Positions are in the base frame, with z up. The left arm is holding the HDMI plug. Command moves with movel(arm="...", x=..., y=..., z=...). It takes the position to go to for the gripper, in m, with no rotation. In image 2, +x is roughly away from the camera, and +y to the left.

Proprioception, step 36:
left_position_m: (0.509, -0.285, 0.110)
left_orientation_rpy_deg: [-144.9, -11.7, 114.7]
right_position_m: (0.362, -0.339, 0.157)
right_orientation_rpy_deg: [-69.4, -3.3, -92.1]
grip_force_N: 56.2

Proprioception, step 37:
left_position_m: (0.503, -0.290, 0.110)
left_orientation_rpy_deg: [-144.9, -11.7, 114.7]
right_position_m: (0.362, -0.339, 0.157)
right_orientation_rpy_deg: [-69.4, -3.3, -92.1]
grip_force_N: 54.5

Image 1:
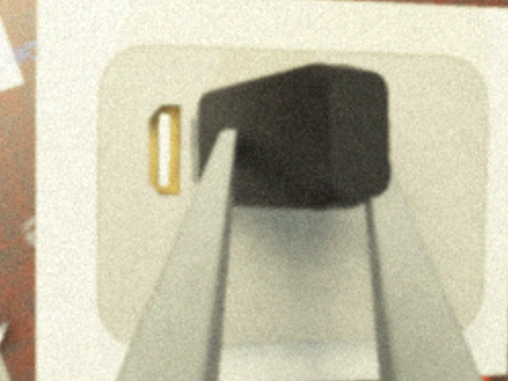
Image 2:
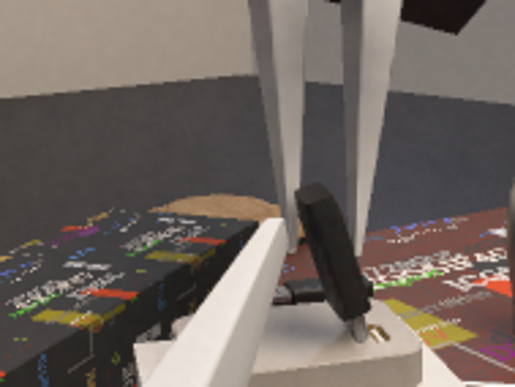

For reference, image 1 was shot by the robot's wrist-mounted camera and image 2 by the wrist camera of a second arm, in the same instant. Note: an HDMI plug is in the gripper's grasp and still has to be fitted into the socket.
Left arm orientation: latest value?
[-144.9, -11.7, 114.7]
